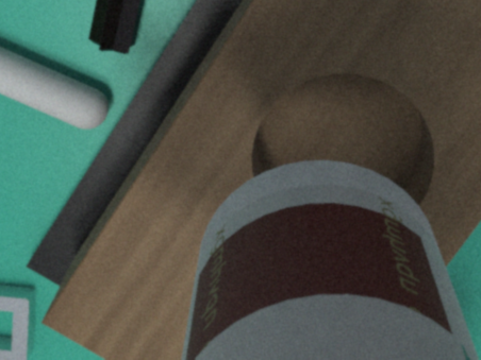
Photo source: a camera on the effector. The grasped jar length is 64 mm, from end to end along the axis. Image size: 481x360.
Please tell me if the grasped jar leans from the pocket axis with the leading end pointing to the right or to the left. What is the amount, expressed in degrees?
0°

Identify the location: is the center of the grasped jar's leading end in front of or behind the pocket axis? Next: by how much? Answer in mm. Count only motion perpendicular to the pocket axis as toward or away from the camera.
in front, 5.1 mm

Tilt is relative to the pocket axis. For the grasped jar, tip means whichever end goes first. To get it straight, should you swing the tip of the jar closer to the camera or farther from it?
farther

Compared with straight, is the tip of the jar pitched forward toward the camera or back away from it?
The tip is pitched forward toward the camera.
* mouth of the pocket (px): (342, 161)
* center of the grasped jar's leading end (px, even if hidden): (317, 258)
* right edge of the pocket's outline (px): (433, 149)
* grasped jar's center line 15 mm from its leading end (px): (324, 342)
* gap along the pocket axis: 39.0 mm
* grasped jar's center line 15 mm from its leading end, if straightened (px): (323, 333)
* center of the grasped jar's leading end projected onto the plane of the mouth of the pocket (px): (307, 140)
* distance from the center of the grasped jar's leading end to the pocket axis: 8.1 mm
